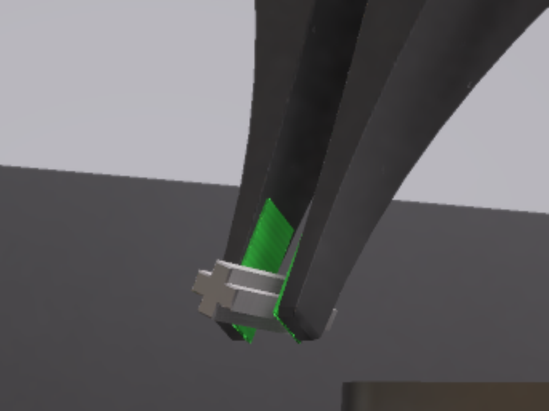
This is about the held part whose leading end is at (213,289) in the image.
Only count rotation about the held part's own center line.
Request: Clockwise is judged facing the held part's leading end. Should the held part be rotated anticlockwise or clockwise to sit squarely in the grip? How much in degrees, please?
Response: anticlockwise, 21°
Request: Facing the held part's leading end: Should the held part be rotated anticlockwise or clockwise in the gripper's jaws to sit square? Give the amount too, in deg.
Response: anticlockwise, 21°
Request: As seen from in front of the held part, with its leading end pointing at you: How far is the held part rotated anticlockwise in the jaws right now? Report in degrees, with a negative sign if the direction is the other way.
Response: -21
